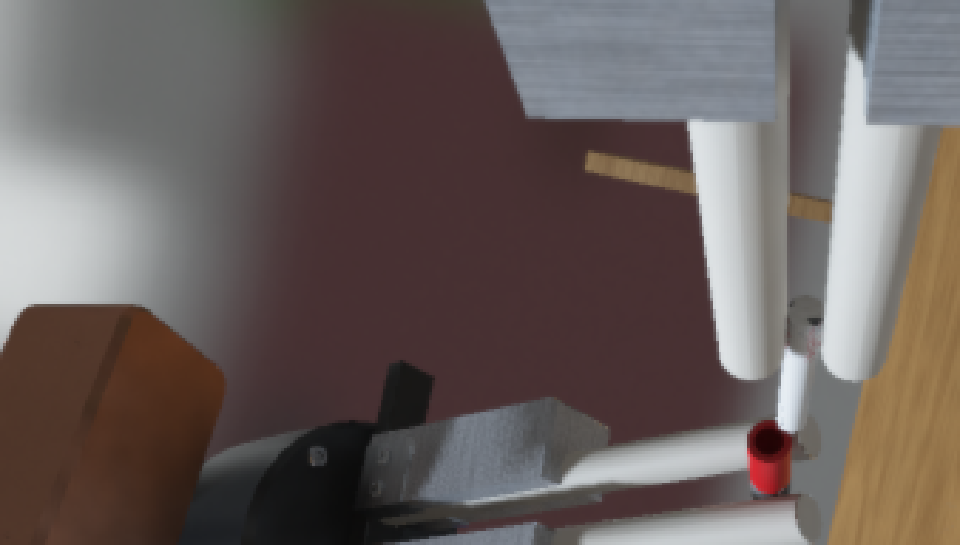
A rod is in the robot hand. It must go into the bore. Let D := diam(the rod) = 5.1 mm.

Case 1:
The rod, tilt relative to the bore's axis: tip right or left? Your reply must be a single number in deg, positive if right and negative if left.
-2
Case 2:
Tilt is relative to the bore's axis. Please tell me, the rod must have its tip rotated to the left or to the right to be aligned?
To the right.
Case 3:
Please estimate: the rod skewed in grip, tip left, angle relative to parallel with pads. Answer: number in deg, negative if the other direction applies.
2
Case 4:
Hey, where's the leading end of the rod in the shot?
[792, 418]
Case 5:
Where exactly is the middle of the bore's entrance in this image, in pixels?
[769, 441]
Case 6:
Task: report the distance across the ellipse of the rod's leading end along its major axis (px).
29 px
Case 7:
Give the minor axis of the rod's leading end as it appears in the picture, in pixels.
27 px
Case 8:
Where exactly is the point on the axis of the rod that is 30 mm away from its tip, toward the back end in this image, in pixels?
[802, 342]
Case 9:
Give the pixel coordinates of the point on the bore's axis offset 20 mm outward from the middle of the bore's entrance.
[768, 398]
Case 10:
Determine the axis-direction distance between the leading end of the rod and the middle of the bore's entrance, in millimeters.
11 mm
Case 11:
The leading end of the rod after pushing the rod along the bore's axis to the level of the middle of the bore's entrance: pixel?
[791, 441]
